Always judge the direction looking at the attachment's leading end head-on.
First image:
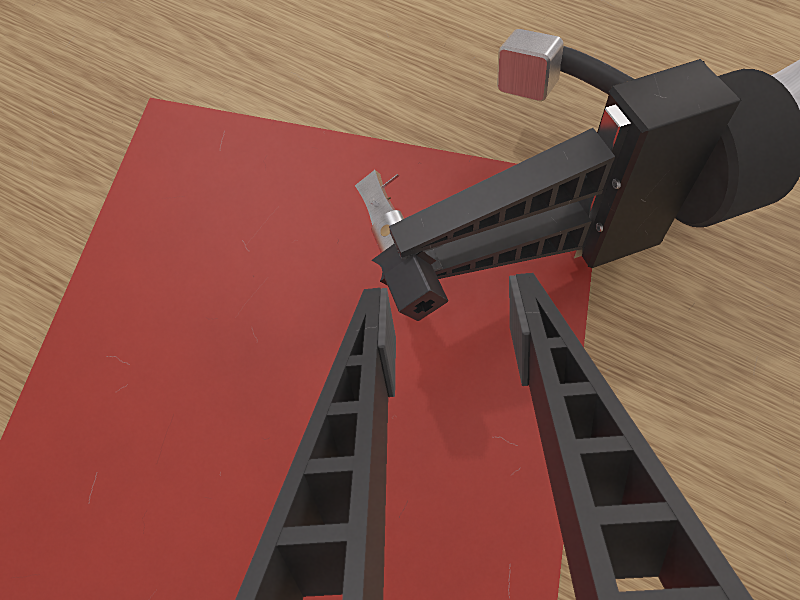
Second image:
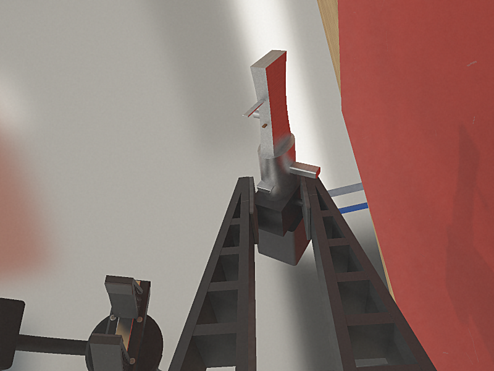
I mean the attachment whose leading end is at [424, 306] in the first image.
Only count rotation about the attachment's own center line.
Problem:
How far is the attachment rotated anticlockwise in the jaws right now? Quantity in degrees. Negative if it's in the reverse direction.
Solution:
+30
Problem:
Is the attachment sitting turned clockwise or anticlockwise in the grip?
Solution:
Anticlockwise
